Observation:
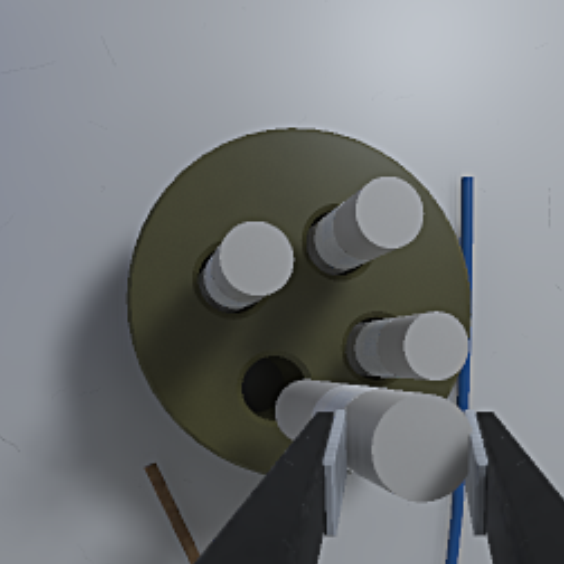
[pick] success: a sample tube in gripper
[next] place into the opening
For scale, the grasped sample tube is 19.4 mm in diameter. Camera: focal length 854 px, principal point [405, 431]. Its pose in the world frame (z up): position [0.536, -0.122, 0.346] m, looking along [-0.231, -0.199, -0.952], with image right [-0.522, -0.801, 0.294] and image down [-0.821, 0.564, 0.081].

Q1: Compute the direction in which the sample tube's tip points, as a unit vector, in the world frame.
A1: [0.00, 0.00, -1.00]
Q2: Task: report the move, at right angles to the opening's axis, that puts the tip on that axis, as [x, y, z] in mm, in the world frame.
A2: [7.3, 0.4, 0.0]
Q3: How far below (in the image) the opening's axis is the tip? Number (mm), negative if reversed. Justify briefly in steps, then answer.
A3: Tip at [306, 411], opening at [275, 388]
Gap along the axis ≈ 34.0 mm
Pushed straight in, it lands at [288, 405]
Its miss has a component of 17.1 px toward the bottom of the picture
Scale that way ≈ 2.92 px/mm
Offset = 17.1 / 2.92 = 5.9 mm
So: 5.9
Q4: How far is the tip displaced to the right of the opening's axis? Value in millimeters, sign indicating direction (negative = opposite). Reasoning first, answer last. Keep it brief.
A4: Tip at [306, 411], opening at [275, 388]
Gap along the axis ≈ 34.0 mm
Pushed straight in, it lands at [288, 405]
Its miss has a component of 12.6 px right
Scale that way ≈ 2.91 px/mm
Offset = 12.6 / 2.91 = 4.3 mm
So: 4.3
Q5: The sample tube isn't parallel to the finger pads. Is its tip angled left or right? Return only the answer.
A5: Left
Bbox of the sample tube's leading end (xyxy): [277, 382, 334, 439]
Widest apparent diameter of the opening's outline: 65 px
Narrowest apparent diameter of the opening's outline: 65 px
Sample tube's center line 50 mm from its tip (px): [343, 422]
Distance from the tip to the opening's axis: 7.3 mm
